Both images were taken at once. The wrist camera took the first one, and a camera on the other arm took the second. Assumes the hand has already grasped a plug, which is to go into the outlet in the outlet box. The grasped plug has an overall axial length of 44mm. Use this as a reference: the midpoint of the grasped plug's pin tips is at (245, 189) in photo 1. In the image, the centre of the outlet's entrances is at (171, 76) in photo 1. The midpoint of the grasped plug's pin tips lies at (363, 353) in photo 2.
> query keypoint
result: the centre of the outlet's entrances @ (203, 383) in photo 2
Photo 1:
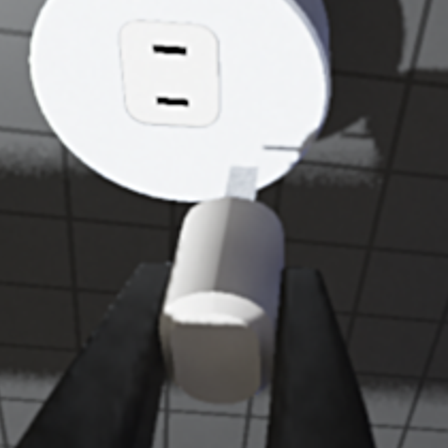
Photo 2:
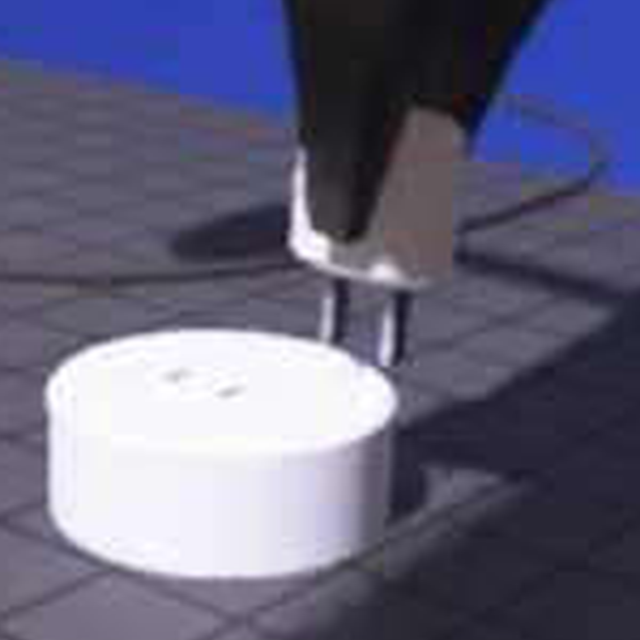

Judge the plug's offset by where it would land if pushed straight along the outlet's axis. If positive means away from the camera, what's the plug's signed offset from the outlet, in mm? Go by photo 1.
+19.9 mm

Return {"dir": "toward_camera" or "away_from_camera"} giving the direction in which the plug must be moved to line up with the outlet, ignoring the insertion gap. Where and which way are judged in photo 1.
{"dir": "toward_camera"}

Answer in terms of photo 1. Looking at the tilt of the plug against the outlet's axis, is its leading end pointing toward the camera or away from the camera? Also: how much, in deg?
Toward, 3 deg

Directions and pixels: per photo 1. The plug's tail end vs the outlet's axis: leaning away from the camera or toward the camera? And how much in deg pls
Away, 3 deg

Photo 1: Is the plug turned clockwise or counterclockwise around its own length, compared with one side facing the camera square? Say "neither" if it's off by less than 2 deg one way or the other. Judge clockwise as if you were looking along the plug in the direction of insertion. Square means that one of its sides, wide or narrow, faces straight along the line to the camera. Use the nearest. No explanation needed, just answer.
Counterclockwise

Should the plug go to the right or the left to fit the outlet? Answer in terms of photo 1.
It should go to the left.

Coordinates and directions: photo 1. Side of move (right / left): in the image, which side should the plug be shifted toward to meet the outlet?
Left
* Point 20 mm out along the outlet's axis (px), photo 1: (151, 129)
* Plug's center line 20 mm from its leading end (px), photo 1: (234, 256)
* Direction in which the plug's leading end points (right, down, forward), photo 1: [0.00, -0.57, 0.82]
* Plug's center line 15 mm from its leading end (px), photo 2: (370, 275)
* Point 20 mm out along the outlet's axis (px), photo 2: (205, 278)
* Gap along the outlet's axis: 7.1 mm
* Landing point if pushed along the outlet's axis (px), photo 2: (360, 390)
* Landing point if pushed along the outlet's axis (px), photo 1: (248, 169)

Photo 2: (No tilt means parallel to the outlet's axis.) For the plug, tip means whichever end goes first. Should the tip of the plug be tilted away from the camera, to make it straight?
No

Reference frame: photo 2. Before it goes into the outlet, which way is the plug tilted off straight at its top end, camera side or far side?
Camera side

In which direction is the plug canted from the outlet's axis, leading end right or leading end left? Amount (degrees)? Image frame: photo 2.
Left, 1 deg
